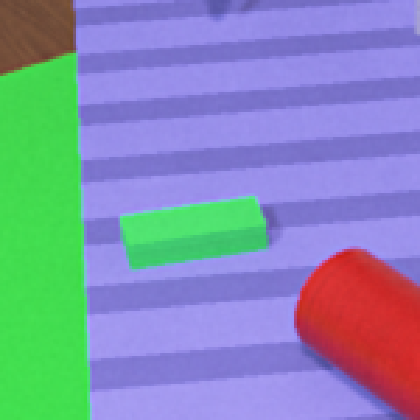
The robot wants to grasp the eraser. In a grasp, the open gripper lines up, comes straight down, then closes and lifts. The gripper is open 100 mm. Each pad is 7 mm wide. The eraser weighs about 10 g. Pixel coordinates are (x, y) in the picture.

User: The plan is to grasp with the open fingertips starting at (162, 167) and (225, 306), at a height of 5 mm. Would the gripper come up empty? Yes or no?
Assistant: No
